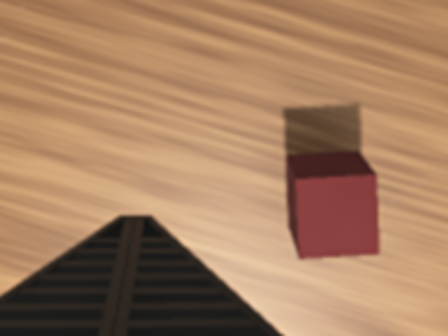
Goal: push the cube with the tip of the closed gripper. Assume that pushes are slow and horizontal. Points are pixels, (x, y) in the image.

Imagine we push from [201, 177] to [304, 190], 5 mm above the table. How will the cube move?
It slides along with almost no turn.

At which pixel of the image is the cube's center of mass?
[330, 202]

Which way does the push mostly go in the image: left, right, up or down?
right
